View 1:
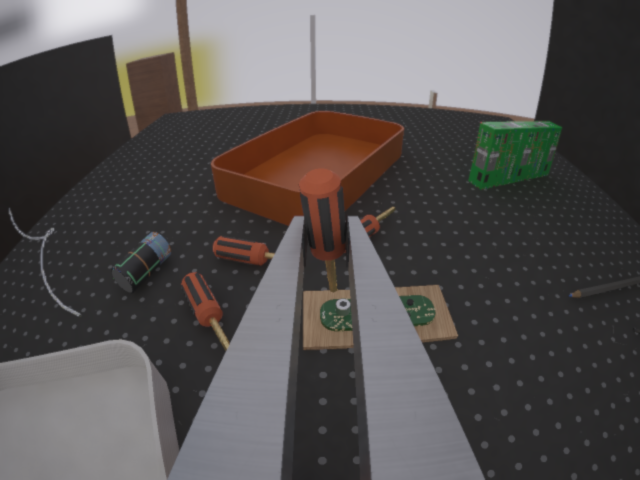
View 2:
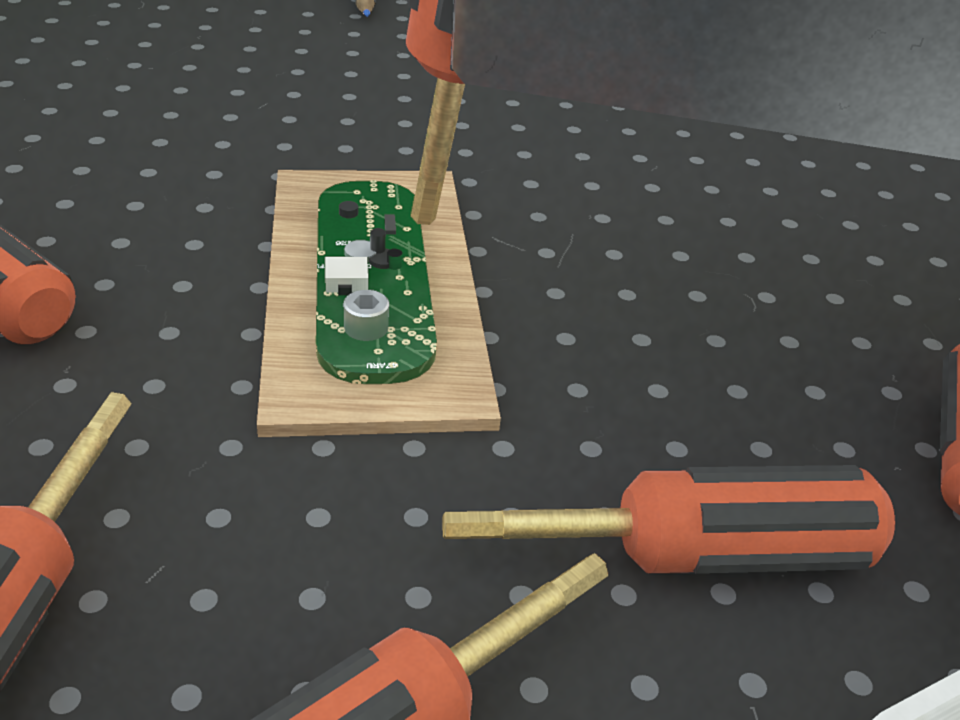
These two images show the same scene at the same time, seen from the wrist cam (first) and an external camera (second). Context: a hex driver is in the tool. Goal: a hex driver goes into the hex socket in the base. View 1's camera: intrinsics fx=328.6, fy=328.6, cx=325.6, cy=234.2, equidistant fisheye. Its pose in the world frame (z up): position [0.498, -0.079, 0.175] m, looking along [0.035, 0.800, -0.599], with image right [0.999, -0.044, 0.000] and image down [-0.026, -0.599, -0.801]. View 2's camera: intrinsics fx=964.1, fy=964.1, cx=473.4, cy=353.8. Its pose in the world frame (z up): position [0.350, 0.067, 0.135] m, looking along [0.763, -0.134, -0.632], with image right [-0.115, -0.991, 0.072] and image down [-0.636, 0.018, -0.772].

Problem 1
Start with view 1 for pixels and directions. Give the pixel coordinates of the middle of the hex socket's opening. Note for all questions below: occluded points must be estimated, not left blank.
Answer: (343, 303)
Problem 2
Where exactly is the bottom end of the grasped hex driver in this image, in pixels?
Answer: (333, 289)
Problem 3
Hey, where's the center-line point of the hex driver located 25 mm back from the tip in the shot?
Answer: (329, 261)
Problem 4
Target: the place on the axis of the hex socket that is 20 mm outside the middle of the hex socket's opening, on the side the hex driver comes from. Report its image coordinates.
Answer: (344, 282)
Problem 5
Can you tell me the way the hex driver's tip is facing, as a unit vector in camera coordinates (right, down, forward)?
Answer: [0.09, 0.72, 0.69]
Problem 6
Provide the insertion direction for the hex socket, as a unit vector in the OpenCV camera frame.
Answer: [0.00, 0.80, 0.60]
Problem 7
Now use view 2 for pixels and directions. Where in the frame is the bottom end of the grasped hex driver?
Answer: (423, 218)
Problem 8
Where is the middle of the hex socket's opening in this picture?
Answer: (366, 301)
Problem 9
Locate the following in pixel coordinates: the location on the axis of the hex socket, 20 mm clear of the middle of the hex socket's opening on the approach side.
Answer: (366, 220)
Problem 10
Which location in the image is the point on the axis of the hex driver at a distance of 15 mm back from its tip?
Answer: (436, 152)
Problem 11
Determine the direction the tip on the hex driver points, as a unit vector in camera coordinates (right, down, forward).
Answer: [-0.20, 0.70, 0.68]
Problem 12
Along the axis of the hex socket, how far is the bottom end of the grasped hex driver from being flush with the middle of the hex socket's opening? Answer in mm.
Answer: 24.9 mm
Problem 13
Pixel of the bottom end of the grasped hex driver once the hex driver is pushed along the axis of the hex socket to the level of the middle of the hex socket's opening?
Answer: (418, 322)
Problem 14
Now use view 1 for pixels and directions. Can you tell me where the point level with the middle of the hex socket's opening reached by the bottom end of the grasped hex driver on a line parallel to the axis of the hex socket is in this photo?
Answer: (333, 316)
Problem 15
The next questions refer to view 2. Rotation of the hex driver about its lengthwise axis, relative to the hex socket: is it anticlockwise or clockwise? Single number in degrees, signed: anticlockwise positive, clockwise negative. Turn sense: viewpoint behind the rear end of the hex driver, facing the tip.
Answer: -3
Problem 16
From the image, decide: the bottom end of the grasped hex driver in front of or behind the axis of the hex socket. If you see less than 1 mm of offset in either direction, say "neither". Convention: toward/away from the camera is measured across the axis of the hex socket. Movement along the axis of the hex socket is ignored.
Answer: In front
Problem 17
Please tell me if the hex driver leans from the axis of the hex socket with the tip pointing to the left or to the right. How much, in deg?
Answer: 7° left
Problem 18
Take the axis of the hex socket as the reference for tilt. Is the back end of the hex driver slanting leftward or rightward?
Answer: It slants rightward.
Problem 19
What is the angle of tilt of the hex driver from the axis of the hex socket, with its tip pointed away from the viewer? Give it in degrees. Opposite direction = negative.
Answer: 5
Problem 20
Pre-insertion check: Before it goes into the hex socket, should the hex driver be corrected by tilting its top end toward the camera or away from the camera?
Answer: Its top end should be tilted 5° away from the camera.
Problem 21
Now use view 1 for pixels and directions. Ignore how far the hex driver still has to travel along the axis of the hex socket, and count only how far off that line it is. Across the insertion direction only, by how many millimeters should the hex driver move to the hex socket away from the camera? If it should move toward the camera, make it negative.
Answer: +11.2 mm
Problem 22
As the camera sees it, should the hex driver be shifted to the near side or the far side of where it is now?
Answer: the far side
